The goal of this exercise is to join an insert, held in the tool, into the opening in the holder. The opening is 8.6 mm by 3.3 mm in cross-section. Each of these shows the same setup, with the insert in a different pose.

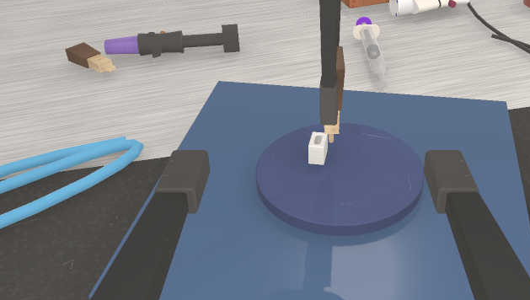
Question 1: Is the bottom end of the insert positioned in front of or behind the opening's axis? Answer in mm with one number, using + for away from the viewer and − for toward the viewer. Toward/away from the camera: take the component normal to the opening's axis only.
-3.9
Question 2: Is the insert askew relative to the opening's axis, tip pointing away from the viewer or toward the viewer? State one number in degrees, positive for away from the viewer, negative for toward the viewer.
+10
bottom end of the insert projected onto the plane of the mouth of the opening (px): (330, 143)

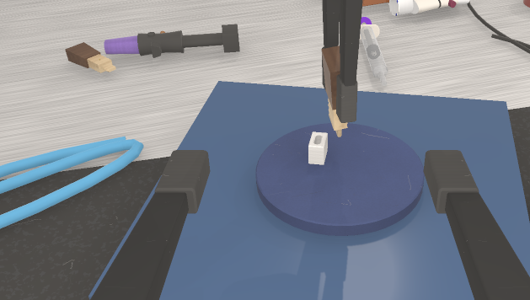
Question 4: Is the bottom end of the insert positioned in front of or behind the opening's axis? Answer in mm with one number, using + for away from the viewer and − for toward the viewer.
+4.5
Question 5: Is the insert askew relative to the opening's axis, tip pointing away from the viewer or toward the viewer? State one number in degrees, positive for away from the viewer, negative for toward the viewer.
+14
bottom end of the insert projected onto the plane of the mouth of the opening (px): (338, 134)

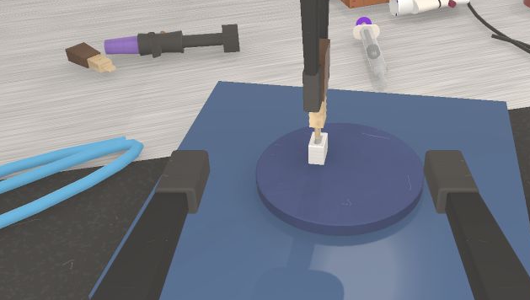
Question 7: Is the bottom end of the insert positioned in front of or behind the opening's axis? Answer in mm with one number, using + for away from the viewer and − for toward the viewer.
0.0
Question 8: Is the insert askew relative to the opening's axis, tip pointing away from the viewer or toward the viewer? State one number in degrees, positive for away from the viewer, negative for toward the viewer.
0
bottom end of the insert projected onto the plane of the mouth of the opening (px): (318, 139)

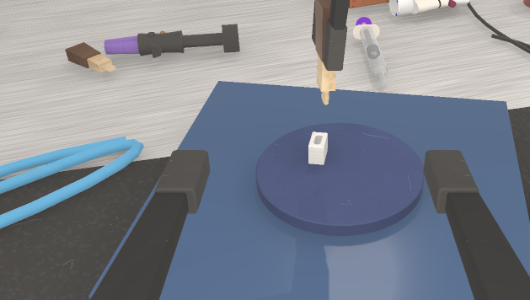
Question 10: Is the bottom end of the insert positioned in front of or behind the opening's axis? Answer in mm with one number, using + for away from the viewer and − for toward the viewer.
-0.7
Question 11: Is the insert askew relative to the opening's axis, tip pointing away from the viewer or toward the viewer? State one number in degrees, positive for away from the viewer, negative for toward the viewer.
-3
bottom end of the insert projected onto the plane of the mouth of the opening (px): (324, 139)

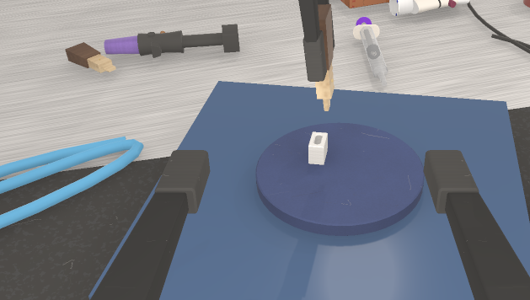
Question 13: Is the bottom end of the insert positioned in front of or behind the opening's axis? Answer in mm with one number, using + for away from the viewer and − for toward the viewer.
-0.3
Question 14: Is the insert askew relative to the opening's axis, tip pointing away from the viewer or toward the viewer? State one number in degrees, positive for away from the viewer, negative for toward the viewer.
0
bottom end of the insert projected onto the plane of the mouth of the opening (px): (327, 139)

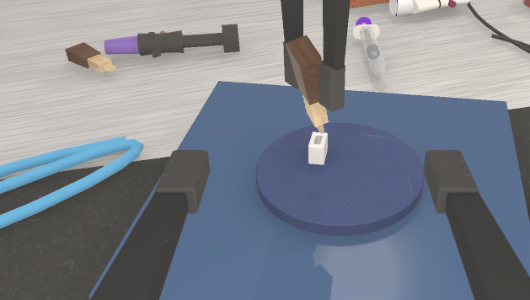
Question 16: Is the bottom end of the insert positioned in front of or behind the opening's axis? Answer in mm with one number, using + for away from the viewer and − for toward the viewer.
-9.2
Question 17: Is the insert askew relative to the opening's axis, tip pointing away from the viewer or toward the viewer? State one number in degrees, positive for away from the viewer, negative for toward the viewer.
+13
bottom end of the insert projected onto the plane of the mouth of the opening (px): (320, 149)

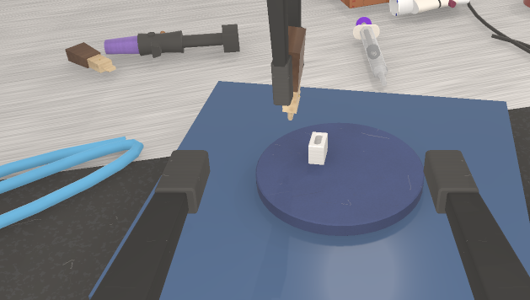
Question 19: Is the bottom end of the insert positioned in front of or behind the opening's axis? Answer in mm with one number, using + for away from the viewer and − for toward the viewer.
+2.8
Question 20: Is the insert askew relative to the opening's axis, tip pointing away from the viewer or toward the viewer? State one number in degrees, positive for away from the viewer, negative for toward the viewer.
+16
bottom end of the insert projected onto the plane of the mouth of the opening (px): (292, 136)
